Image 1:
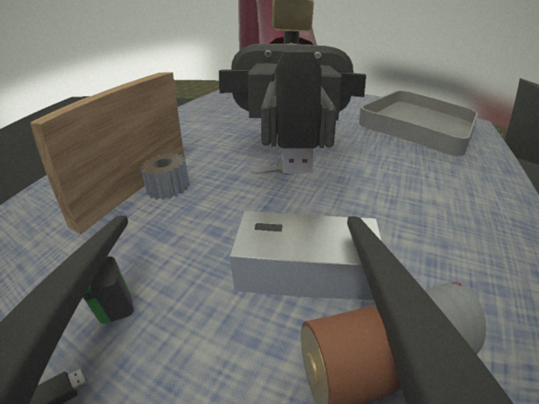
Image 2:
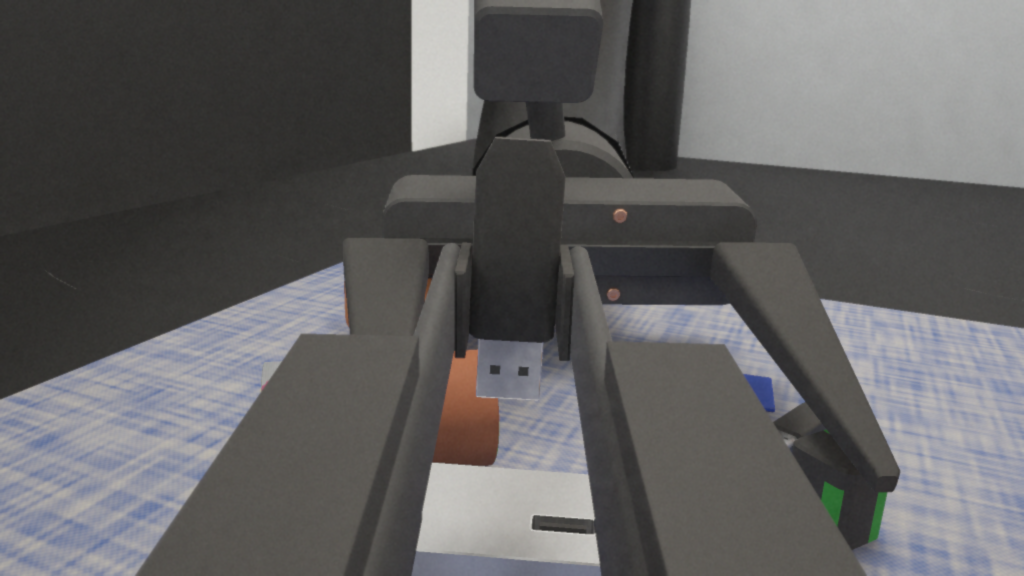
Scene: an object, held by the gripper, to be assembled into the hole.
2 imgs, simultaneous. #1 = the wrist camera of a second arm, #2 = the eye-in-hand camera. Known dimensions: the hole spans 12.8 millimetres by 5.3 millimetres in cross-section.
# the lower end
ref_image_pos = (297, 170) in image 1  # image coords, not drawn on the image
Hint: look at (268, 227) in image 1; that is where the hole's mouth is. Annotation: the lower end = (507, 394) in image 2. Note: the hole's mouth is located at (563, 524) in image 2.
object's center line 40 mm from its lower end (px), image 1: (298, 73)
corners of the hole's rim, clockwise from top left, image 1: (255, 222), (282, 224), (281, 231), (253, 229)
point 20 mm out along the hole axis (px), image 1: (267, 190)
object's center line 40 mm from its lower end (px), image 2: (520, 184)
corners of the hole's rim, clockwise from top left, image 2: (532, 514), (594, 519), (594, 535), (531, 530)
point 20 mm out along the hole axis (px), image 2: (568, 437)
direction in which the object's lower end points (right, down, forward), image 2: [-0.06, 0.97, 0.24]
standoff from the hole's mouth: 29.1 mm
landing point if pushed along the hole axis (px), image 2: (502, 525)
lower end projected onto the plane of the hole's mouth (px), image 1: (295, 226)
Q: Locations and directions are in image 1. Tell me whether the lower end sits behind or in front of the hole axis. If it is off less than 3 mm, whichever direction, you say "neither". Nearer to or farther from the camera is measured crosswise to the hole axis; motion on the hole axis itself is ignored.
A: neither
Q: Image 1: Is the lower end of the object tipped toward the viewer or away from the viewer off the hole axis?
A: away
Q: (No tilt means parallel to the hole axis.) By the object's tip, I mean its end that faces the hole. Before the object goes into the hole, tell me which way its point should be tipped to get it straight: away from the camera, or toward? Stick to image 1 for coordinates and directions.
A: Toward
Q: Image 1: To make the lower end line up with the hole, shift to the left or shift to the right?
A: left
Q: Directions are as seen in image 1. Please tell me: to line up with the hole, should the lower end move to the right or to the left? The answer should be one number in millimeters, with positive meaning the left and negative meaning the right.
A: 12.3
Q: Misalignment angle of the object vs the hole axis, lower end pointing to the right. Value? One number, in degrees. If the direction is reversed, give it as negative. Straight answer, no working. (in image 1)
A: 1
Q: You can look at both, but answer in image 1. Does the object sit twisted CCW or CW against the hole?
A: It sits twisted 4° CCW.
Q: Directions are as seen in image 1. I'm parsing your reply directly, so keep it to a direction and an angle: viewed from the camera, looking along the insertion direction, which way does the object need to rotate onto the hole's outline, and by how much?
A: clockwise 4°
